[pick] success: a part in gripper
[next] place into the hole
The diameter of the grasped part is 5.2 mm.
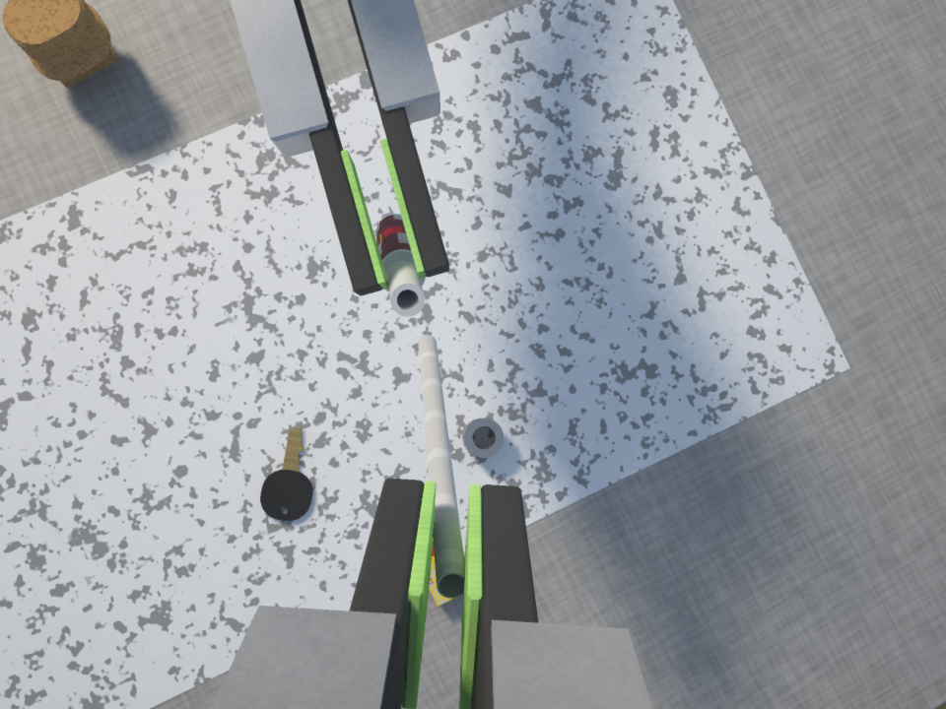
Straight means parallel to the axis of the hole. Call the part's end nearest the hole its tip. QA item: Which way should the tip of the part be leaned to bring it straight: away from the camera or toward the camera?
The tip should be leaned 4° away from the camera.

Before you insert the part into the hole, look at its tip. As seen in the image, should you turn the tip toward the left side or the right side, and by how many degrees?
The left side, 3 degrees

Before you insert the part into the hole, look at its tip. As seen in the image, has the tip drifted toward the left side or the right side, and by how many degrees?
The right side, 3 degrees

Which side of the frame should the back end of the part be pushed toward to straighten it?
Right

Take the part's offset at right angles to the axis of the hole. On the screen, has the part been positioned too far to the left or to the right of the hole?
It has been positioned too far to the right.

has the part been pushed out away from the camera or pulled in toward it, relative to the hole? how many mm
pushed out away from the camera, 12 mm
